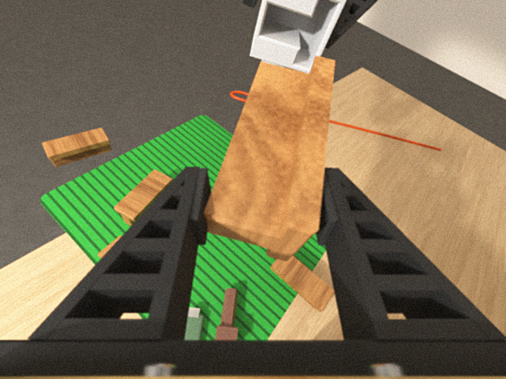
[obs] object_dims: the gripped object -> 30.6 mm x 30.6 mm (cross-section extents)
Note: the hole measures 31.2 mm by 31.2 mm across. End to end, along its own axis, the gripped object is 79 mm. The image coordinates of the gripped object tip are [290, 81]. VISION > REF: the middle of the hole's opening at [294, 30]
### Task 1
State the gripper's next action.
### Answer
Swing the gripped object's back end 9.5° right and 4.5° closer to the camera, pivoting on its leading end. Roll it 6.3° clockwise, as seen from its back end. Shift the gripped object 3 mm right and 12 mm closer to the camera. Then push it straight in.
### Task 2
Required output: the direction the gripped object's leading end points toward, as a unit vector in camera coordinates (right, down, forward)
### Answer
[0.23, -0.83, 0.51]
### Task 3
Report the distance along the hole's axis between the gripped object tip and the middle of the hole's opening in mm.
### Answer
27 mm
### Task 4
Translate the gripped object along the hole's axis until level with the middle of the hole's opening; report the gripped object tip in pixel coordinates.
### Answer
[289, 55]
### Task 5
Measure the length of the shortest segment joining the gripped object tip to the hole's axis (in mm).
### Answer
12 mm
